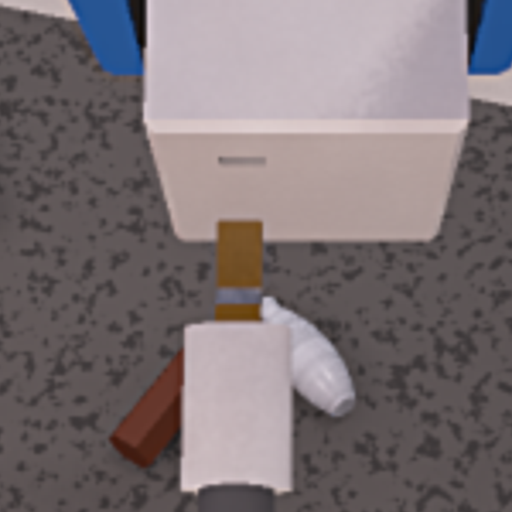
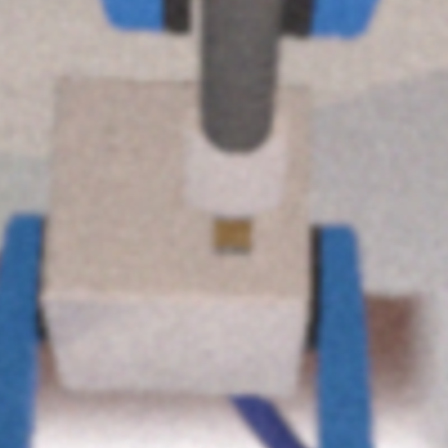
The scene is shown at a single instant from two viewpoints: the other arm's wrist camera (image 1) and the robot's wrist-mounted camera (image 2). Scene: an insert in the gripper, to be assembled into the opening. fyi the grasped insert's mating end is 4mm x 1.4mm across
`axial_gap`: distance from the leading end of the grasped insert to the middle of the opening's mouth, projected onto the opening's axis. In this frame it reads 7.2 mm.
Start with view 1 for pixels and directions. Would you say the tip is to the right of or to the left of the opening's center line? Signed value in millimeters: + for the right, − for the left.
-0.1

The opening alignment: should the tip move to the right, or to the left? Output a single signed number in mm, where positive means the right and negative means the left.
0.1

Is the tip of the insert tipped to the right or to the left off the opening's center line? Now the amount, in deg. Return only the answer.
0 degrees

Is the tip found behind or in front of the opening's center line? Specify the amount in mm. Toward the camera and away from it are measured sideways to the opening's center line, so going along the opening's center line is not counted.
2.7 mm in front

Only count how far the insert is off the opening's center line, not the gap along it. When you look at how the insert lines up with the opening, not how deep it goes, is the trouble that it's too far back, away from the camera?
No

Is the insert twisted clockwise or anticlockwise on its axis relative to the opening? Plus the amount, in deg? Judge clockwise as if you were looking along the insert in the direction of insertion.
Hard to tell from this view: somewhere between 21 degrees clockwise and 10 degrees anticlockwise. A closer look or another angle would help.
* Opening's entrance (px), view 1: [242, 161]
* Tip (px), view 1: [240, 223]
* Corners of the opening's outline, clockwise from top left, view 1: [218, 157], [265, 157], [266, 165], [219, 165]
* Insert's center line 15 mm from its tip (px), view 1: [237, 385]
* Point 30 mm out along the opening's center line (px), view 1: [238, 479]
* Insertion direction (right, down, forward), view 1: [0.00, -0.98, 0.22]
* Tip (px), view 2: [232, 241]
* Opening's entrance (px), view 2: [231, 247]
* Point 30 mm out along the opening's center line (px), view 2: [237, 103]
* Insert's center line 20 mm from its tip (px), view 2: [236, 145]
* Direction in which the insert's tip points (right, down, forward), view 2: [-0.01, 0.26, 0.97]
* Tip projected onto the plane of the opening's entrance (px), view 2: [231, 270]
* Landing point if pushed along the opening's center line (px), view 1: [241, 148]
